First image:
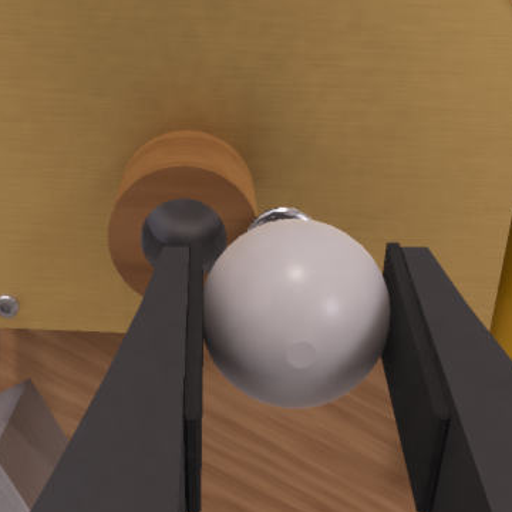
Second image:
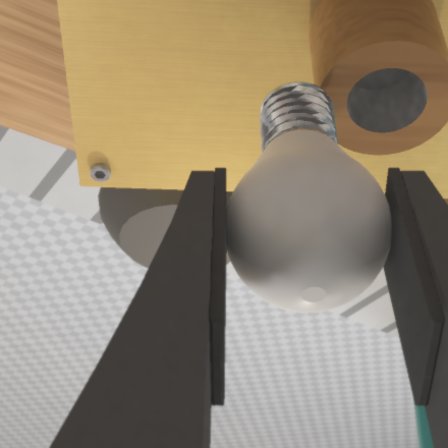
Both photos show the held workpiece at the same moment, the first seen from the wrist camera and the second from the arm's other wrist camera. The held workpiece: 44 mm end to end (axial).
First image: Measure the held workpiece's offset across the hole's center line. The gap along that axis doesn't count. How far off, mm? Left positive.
-17.3 mm

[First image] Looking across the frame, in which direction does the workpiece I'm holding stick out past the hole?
To the right.

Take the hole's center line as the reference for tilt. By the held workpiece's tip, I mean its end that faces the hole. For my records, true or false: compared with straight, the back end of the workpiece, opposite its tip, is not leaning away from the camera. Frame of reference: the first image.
True

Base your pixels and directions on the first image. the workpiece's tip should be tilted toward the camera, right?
yes
